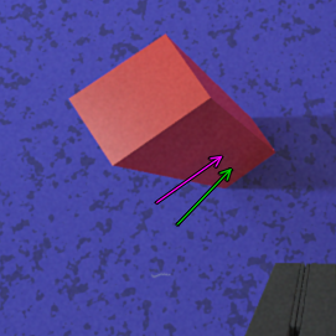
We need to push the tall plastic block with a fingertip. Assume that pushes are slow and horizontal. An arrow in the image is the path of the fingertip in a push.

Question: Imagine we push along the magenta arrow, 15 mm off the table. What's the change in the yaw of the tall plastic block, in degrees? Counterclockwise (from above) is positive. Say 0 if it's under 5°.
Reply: 0

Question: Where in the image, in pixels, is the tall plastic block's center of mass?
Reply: [204, 133]

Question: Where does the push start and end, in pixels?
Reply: From [156, 202] to [221, 156]
